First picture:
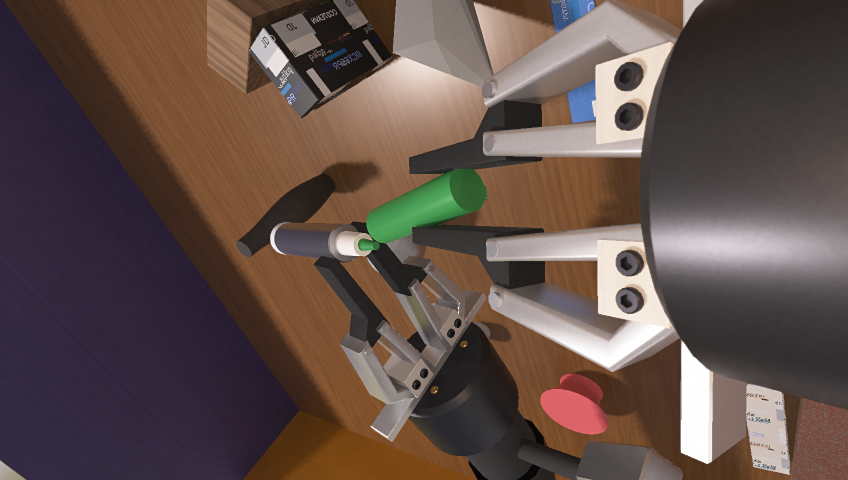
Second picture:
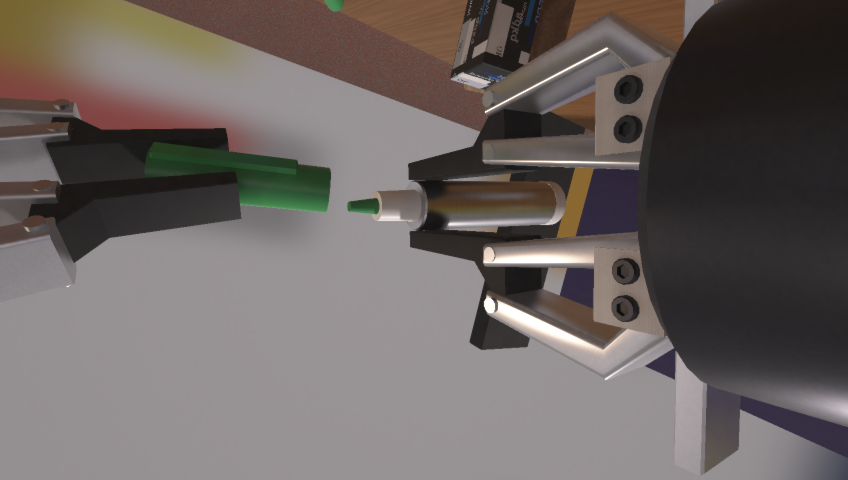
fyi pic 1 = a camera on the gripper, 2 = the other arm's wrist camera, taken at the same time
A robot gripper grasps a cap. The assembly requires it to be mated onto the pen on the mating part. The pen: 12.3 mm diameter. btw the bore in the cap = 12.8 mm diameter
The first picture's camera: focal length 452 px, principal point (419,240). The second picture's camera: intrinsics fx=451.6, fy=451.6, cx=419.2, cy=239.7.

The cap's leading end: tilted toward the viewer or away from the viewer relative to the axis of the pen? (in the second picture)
Toward

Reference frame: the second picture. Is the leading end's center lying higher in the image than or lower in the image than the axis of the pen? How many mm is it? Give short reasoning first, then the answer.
Leading end at (328,190), pen at (349,206)
Gap along the axis ≈ 5.3 mm
Pushed straight on, it lands at (341,190)
Its miss has a component of 16.2 px toward the top of the picture
Scale that way ≈ 2.74 px/mm
Offset = 16.2 / 2.74 = 5.9 mm
Answer: 5.9 mm higher

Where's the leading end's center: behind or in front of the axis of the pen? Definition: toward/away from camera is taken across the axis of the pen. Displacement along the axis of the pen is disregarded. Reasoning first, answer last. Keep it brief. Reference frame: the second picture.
The second picture: leading end at (328,190), pen at (349,206)
The first picture: leading end at (382,225), pen at (376,245)
Let g be the gap along the axis, d the offset away from the second picture's camera, and s the offset downward in the second picture
s ≈ -5.9 mm
In the second picture it looks 7.4 mm out along the axis: 0.94 g + 0.34 d + 0.01 s = 7.4
In the first picture it looks 1.8 mm out along the axis: 0.57 g - 0.61 d - 0.55 s = 1.8
Solving: g = 5.3 mm, d = 7.3 mm
Answer: Behind

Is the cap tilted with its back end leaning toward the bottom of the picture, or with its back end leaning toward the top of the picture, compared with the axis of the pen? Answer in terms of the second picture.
Up
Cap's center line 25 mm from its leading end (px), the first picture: (414,211)
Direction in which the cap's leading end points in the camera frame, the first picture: [-0.58, 0.19, 0.79]
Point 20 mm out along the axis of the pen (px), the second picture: (292,207)
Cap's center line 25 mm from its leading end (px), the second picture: (255,182)
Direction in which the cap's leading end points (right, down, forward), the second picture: [0.95, 0.08, 0.29]
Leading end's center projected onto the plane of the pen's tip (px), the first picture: (375,225)

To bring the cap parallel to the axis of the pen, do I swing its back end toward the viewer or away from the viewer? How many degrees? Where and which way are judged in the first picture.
4 degrees away
